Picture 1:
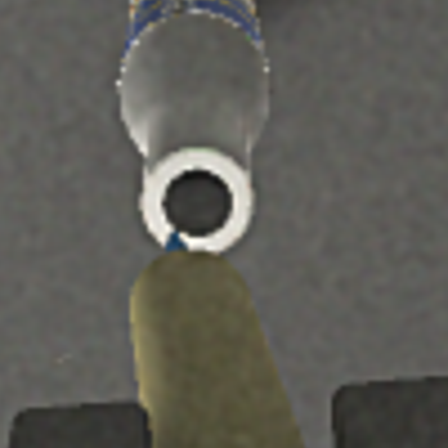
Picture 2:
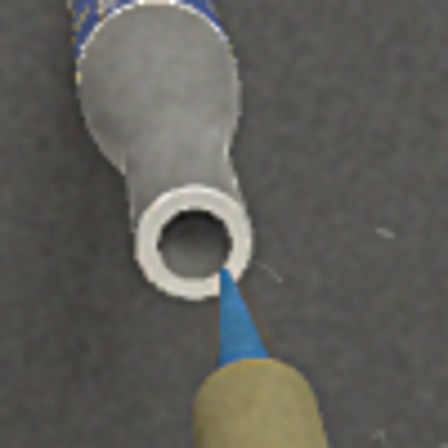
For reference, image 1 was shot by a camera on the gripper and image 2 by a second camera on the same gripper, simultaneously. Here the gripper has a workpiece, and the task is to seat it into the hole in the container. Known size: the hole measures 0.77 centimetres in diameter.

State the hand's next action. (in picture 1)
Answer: Swing the workpiece's rear end 3° to the left and 3° toward the bottom of the picture, pivoting on its tip. Shift the workpiece 3 mm to the right. Then push it straight in.
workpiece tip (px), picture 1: (173, 236)
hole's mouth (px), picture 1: (197, 203)
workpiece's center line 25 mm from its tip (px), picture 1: (186, 293)
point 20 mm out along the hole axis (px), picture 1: (198, 251)
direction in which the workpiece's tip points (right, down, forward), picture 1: [-0.09, -0.22, 0.97]
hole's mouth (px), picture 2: (195, 245)
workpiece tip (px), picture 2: (224, 273)
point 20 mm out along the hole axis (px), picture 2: (210, 311)
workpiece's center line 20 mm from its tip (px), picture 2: (243, 362)
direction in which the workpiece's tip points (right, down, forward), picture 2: [-0.14, -0.51, 0.85]
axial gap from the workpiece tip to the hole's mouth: 15 mm
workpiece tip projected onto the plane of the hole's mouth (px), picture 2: (212, 227)
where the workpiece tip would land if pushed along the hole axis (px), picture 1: (174, 202)
